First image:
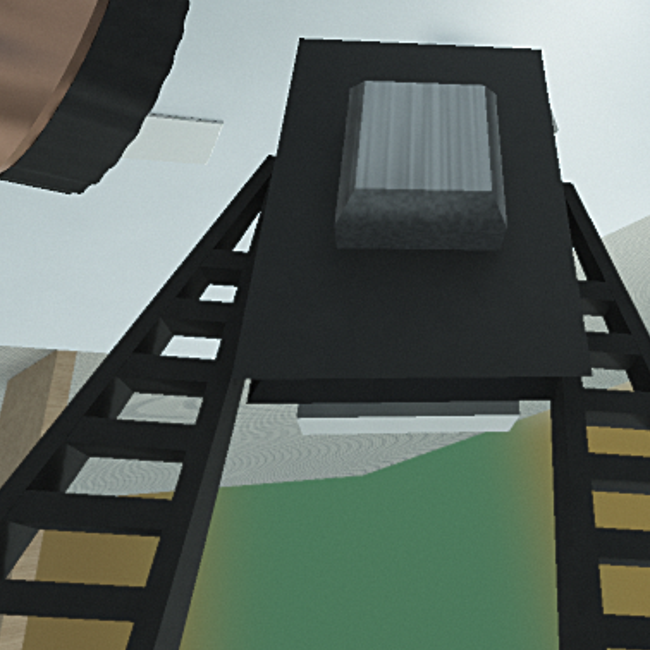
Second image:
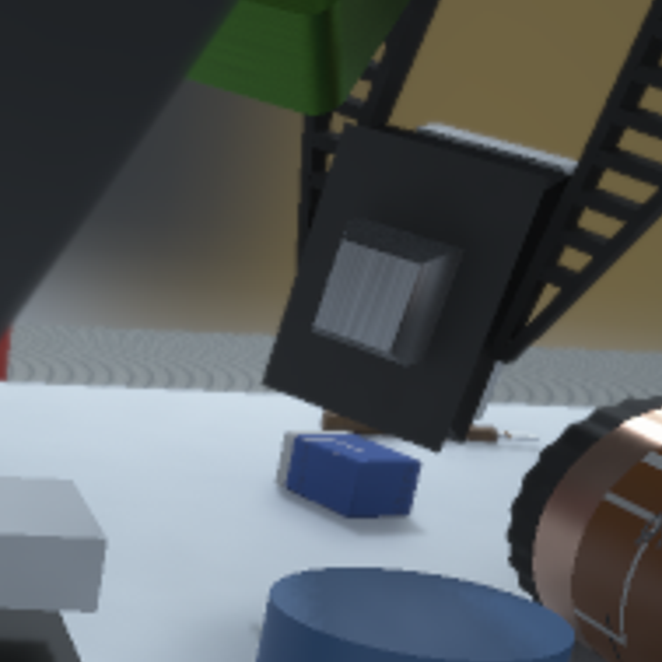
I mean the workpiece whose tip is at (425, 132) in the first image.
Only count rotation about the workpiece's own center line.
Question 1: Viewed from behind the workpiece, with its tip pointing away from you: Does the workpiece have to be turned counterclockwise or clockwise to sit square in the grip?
Counterclockwise

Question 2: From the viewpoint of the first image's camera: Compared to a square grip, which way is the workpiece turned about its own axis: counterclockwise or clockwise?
Counterclockwise

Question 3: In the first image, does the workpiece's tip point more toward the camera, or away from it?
Toward
